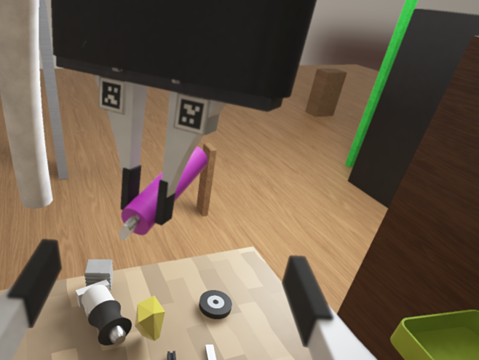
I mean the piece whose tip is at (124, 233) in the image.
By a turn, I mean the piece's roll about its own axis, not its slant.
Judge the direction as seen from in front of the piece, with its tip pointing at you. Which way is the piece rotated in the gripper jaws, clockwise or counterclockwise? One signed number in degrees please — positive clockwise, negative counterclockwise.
25
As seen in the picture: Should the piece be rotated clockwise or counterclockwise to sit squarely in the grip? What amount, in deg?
Counterclockwise, 25 degrees
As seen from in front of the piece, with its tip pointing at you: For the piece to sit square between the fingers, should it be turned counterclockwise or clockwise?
Counterclockwise
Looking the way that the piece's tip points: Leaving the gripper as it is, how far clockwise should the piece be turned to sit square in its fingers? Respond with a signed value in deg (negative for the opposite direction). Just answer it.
25
